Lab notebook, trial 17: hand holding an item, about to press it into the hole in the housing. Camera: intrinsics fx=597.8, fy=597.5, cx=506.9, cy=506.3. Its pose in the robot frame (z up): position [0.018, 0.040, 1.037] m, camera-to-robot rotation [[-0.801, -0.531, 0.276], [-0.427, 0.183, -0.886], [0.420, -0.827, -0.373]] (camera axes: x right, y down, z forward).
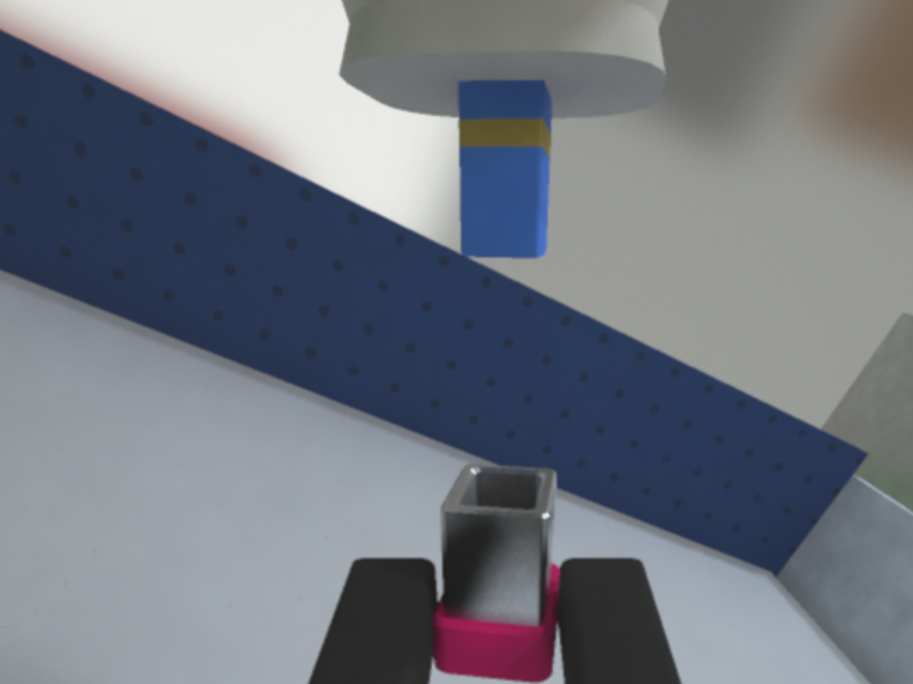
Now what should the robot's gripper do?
Shift the item 2 mm to the far side. Then slide it straight in.
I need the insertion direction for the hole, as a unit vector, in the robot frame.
[-0.35, -0.20, -0.91]
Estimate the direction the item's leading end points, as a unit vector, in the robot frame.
[-0.35, -0.20, -0.91]
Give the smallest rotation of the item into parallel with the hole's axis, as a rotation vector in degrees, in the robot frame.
[0, 0, 0]
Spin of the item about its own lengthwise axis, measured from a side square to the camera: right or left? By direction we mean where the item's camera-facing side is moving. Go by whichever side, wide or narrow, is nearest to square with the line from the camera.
Left
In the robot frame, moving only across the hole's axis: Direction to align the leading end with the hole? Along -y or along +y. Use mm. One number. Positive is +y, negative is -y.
-2
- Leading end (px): [506, 255]
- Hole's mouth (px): [502, 486]
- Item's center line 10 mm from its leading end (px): [507, 148]
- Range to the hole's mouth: 7.8 cm
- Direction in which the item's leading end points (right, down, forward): [-0.02, 0.91, 0.42]
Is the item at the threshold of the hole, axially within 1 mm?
No
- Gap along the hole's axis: 28 mm
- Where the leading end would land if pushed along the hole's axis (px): [502, 491]
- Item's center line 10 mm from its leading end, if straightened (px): [507, 148]
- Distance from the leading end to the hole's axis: 2 mm
